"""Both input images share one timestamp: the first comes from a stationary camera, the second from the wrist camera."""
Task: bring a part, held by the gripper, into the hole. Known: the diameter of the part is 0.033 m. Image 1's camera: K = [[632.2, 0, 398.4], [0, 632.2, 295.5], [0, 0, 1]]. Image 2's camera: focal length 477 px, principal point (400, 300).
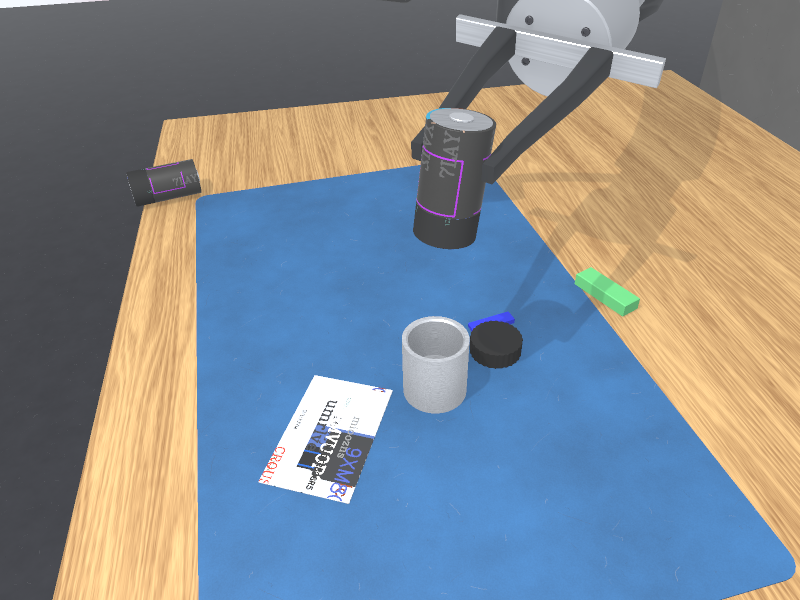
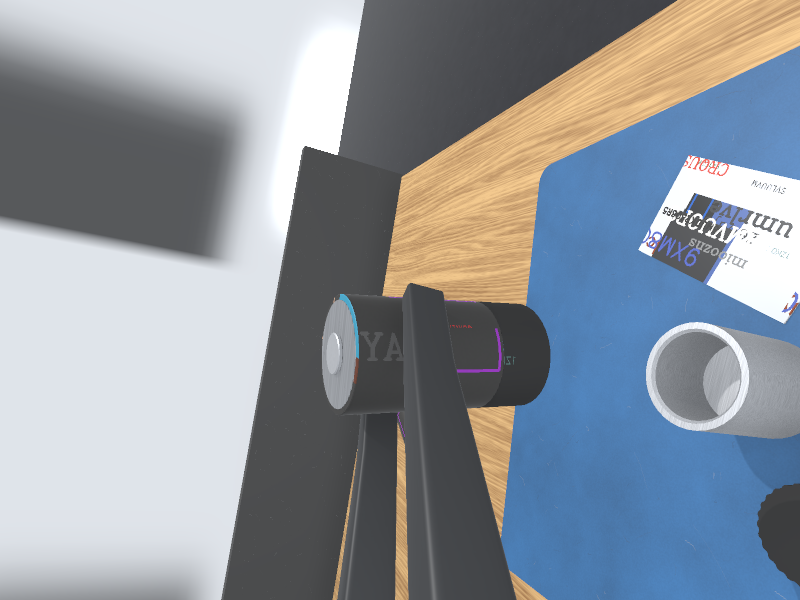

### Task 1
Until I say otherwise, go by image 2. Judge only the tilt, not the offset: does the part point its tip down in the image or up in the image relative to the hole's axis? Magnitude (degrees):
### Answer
up, 7°
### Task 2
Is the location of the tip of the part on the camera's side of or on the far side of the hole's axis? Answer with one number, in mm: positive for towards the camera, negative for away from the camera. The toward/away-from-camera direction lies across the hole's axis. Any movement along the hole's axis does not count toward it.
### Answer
-4.8
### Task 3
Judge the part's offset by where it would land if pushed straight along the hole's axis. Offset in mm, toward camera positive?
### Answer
-4.8 mm
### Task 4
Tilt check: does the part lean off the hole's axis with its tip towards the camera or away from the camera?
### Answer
away
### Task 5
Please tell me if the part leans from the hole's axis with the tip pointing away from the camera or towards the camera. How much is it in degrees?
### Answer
away, 3°
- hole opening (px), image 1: (435, 338)
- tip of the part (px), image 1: (444, 233)
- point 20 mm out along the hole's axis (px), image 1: (435, 312)
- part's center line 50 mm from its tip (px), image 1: (458, 141)
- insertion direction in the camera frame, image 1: [0.02, 0.78, 0.62]
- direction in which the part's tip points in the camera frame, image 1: [-0.09, 0.82, 0.56]
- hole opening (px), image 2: (692, 375)
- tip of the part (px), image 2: (515, 353)
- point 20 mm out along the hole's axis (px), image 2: (654, 368)
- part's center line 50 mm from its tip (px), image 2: (374, 353)
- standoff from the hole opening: 77.3 mm
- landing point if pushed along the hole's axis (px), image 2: (679, 380)
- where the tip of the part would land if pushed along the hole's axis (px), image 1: (441, 342)
